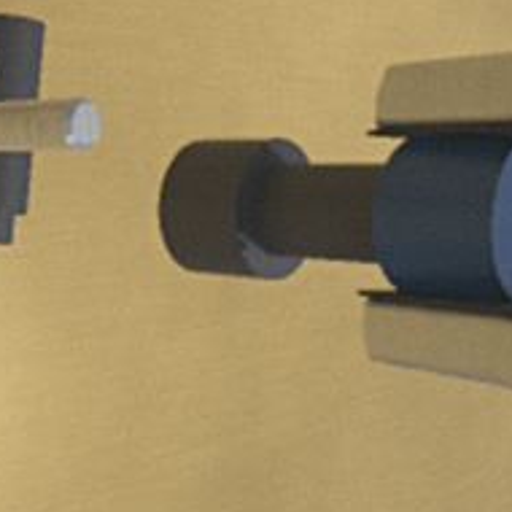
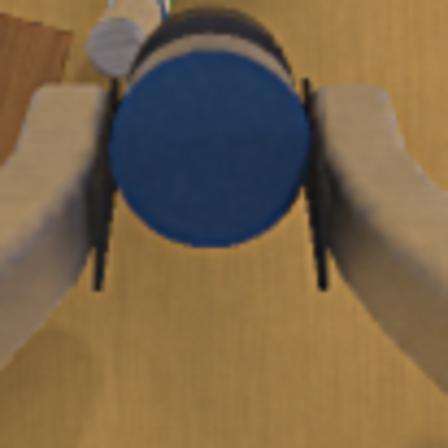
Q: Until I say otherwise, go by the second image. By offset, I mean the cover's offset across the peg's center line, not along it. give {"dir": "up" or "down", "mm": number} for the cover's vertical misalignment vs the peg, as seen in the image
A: {"dir": "down", "mm": 1.5}
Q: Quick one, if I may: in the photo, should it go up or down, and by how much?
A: Up, 1.5 mm
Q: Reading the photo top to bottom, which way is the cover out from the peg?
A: Toward the bottom
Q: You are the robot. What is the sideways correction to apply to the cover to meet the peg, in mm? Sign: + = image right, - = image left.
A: -12.3 mm
